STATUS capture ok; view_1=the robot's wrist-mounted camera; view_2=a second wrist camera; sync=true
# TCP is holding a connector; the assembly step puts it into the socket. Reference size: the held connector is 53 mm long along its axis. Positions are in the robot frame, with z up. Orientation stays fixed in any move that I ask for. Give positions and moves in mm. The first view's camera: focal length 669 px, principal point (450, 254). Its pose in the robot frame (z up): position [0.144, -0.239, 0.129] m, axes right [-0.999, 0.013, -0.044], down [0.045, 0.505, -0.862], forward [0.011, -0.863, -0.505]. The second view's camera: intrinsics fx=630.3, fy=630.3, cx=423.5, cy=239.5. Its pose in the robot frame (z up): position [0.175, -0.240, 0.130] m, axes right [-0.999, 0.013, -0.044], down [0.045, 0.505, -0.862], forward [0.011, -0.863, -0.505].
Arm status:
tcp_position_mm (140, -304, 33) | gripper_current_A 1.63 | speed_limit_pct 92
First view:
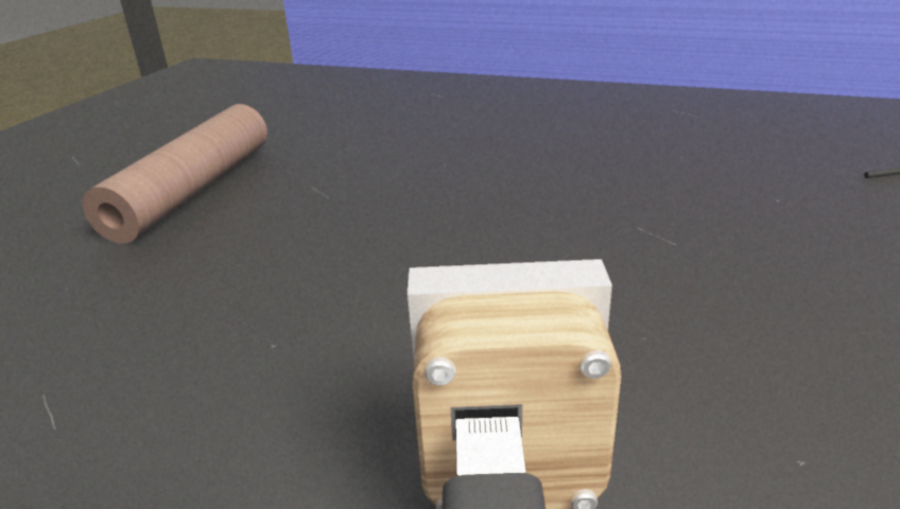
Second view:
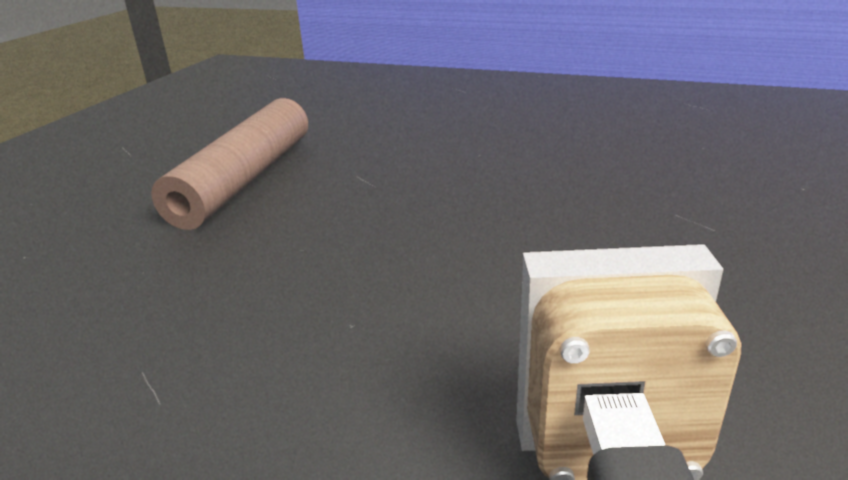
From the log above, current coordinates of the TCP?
(140, -304, 33)

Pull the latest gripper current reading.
1.63 A

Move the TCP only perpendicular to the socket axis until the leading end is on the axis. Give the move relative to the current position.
(0, 0, 0)

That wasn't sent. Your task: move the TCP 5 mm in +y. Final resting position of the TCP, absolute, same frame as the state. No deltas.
(140, -299, 33)
